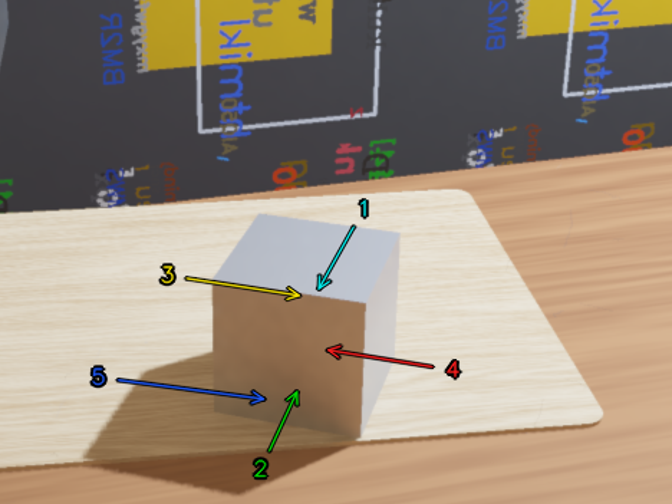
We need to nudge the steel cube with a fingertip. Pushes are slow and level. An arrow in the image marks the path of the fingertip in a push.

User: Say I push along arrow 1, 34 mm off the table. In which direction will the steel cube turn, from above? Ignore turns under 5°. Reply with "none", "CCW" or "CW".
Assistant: none
